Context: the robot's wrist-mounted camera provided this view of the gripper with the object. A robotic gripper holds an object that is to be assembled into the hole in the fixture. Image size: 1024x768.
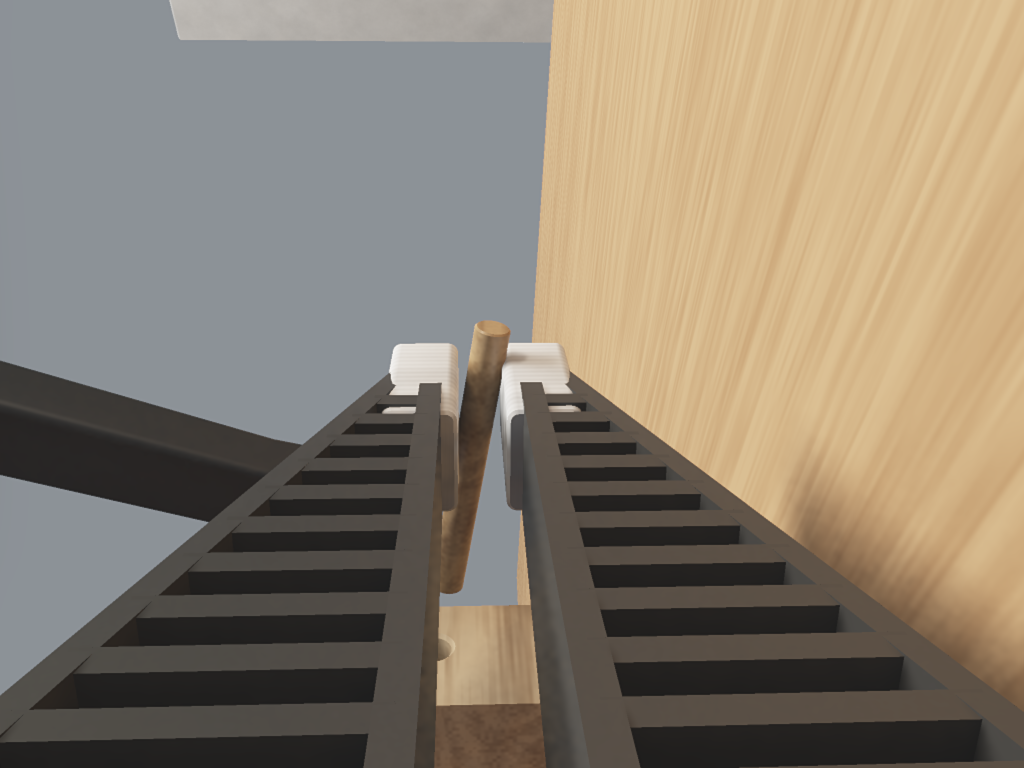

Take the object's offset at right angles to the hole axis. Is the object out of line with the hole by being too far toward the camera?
No
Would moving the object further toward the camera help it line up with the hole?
Yes
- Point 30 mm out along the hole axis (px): (427, 491)
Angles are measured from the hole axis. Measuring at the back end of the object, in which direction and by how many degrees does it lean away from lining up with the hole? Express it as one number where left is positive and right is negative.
-8.8°
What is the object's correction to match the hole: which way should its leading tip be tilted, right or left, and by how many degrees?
Right, 8.8 degrees
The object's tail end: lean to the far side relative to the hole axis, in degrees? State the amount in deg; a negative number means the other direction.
-6.1
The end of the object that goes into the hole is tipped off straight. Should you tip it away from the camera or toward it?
toward
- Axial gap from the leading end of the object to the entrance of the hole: 0.24 cm
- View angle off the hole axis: 53.9 deg
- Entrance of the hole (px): (430, 646)
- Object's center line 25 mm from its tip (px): (467, 471)
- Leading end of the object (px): (447, 584)
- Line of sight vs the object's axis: 51.7 deg
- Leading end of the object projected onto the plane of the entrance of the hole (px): (447, 595)
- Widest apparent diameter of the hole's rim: 41 px
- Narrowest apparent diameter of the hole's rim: 25 px
